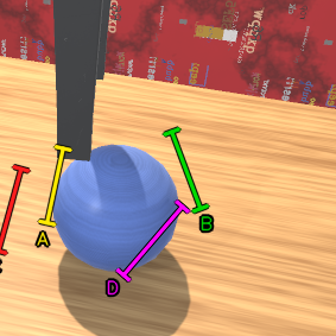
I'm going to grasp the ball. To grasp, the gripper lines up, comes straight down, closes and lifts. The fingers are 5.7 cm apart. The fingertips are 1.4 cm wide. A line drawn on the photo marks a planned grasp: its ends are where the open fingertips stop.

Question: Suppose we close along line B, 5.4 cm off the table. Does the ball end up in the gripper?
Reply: No
